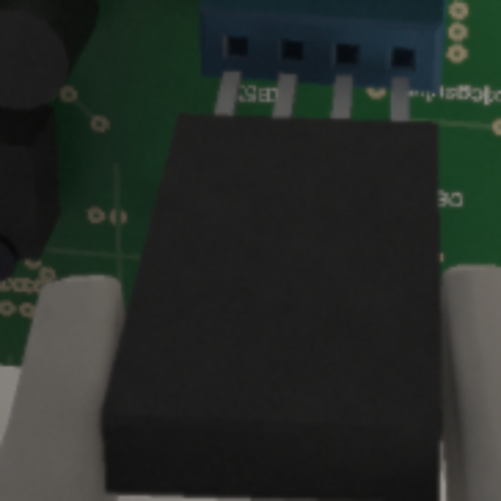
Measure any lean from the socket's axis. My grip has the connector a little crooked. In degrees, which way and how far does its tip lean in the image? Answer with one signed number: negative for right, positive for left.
4.3°

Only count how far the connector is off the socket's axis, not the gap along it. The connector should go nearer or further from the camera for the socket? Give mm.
Nearer, 0.9 mm.
